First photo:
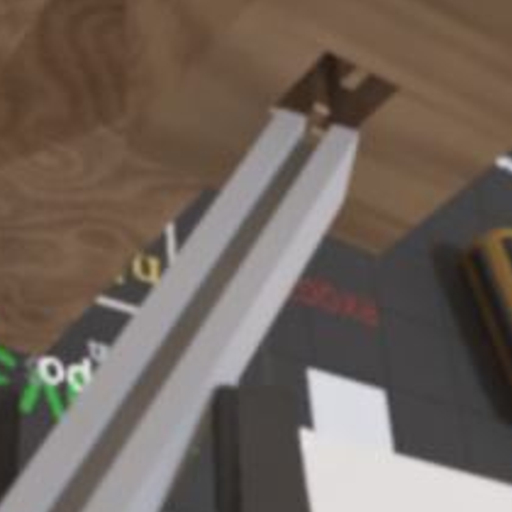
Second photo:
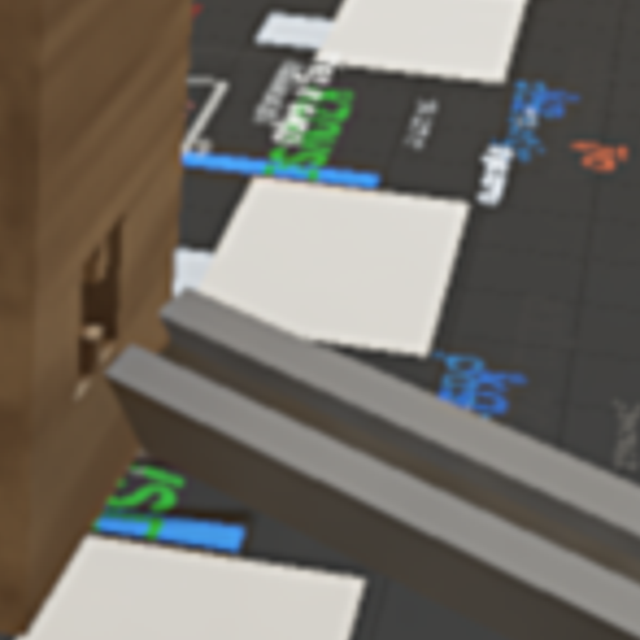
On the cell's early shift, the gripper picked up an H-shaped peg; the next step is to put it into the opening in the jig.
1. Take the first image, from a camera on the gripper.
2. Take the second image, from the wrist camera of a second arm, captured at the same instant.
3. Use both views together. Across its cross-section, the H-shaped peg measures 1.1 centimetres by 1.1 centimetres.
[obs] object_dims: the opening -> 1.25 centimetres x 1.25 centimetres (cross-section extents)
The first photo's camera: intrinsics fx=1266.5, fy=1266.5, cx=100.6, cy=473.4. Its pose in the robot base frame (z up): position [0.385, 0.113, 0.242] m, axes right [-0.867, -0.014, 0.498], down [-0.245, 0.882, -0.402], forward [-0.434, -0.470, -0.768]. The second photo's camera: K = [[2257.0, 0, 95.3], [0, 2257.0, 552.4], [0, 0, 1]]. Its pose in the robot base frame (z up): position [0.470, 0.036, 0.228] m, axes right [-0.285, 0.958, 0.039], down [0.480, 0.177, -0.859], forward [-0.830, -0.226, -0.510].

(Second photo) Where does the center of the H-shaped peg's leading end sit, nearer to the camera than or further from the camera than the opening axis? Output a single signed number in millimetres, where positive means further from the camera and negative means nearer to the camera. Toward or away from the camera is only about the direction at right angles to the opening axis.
2.2
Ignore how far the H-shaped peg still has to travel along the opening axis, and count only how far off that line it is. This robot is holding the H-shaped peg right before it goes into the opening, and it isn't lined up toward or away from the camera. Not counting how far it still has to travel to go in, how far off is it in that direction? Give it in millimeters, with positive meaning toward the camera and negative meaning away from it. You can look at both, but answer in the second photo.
-2.2 mm
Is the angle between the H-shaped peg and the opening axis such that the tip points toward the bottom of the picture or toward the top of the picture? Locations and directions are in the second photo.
Up
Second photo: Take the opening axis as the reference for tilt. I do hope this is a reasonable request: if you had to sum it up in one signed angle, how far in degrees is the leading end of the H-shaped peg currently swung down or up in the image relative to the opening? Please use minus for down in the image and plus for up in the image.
+13°
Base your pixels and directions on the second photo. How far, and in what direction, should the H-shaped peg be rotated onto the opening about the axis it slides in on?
30 degrees clockwise
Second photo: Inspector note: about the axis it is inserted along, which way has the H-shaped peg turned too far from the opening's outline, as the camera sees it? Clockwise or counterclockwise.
counterclockwise
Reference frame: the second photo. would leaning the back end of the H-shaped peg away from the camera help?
yes
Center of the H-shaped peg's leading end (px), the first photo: [313, 153]
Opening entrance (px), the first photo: [333, 99]
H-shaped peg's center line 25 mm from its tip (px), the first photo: [247, 256]
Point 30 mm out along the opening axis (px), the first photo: [351, 280]
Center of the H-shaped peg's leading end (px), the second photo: [159, 367]
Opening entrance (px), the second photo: [100, 305]
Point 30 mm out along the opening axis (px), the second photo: [442, 360]
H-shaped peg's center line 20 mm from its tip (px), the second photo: [334, 451]
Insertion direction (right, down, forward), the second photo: [-0.96, -0.18, 0.23]
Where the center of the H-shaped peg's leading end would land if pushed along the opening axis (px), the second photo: [98, 357]
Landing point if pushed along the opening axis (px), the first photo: [310, 122]
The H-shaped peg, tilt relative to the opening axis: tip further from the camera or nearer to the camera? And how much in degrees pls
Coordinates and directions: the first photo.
20° further
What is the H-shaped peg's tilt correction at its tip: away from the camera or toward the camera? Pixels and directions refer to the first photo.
The tip needs 20° toward the camera.
